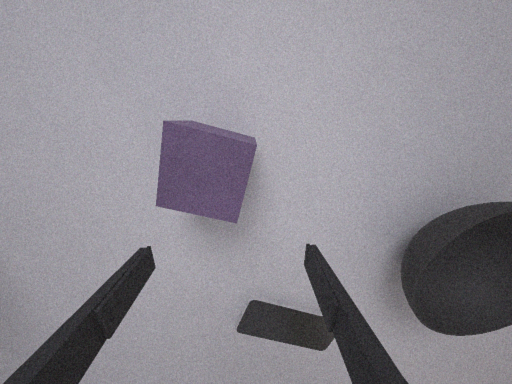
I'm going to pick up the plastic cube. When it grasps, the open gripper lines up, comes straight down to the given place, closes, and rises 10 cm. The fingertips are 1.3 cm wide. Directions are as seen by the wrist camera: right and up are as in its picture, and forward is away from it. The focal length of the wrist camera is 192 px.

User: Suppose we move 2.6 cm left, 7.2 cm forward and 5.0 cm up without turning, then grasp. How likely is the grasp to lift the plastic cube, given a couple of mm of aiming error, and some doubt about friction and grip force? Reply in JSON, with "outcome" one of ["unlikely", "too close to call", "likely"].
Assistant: {"outcome": "too close to call"}

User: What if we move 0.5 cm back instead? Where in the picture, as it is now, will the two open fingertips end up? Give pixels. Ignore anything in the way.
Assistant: (147, 260) and (307, 257)

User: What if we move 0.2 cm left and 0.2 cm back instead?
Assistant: (148, 257) and (301, 255)

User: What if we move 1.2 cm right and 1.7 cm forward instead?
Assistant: (192, 246) and (318, 244)

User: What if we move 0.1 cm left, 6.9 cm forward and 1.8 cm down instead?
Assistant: (197, 250) and (283, 249)
